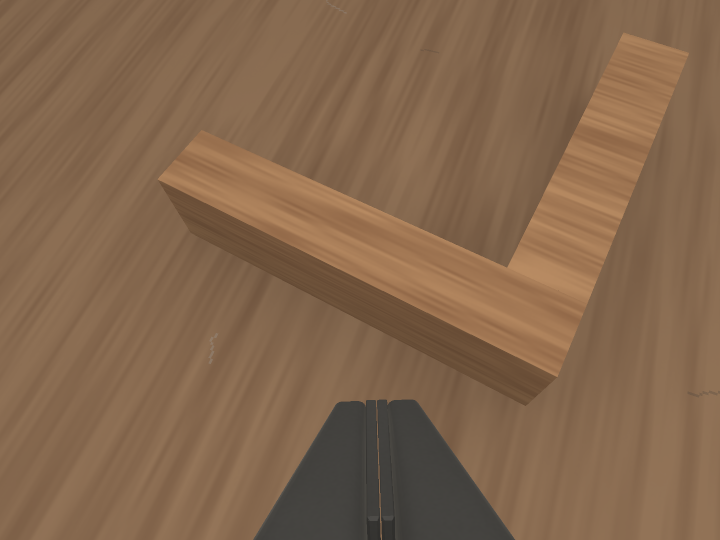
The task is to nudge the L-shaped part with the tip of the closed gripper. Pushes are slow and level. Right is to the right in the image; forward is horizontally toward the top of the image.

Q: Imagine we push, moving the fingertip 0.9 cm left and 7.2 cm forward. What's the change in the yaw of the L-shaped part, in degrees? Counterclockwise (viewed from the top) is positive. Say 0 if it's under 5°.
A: -27
